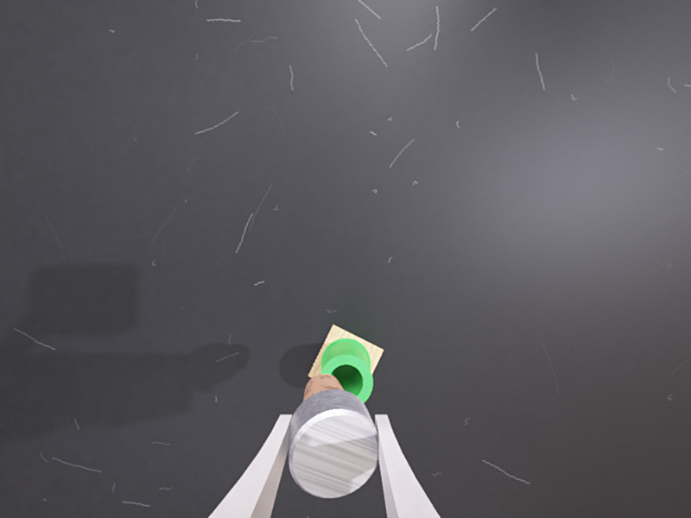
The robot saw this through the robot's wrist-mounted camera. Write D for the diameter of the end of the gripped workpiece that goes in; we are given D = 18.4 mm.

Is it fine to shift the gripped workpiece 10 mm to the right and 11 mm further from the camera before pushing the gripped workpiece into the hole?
No. Tilt the gripped workpiece's back end 11° to the left and 7° nearer to the camera, pivoting on its leading end. Then make that move, and guide it straight in.
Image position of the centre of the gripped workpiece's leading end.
[322, 391]
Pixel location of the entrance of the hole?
[346, 382]
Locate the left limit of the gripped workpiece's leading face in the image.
[304, 391]
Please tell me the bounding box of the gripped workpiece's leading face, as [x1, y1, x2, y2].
[304, 373, 340, 408]
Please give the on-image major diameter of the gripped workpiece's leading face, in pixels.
37 px
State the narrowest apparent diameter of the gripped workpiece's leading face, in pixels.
33 px
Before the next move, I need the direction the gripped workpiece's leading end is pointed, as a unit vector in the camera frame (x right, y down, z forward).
[-0.18, -0.07, 0.98]
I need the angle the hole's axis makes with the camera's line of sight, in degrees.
18°
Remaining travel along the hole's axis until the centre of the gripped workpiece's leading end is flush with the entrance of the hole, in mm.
45 mm
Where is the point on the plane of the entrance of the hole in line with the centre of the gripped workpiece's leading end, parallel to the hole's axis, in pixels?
[329, 360]
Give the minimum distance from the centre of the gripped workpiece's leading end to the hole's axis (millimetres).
15 mm
